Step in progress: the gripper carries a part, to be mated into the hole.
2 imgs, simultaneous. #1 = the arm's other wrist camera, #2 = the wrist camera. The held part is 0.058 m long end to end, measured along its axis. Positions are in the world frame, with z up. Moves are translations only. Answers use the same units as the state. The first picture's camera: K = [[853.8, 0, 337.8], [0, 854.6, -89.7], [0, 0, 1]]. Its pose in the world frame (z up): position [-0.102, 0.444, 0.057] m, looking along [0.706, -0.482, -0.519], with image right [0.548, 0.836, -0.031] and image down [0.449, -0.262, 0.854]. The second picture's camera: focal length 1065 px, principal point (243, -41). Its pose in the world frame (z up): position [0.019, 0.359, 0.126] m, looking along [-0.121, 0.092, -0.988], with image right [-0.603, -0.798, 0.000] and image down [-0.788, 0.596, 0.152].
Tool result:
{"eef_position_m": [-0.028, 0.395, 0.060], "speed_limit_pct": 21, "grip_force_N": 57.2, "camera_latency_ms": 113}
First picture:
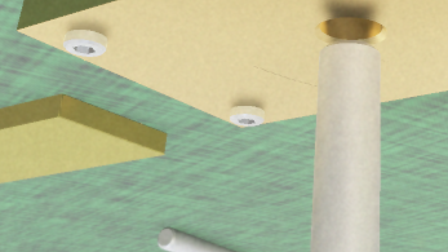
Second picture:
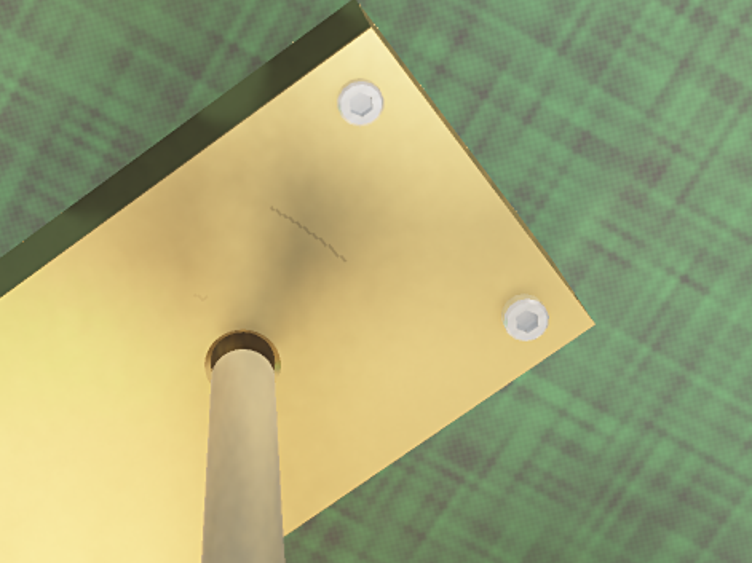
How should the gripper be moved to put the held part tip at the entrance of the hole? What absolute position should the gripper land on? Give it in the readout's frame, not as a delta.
[-0.028, 0.395, 0.058]
